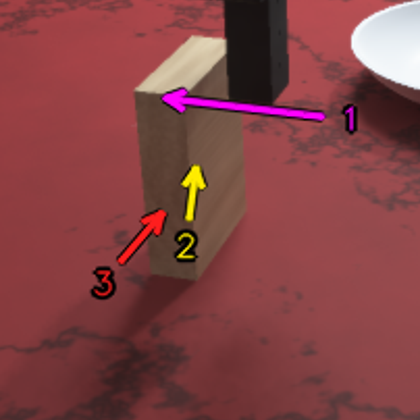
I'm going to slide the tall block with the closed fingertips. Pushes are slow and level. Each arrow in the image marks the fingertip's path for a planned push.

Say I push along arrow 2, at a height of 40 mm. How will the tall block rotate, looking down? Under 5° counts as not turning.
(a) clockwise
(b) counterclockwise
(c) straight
c
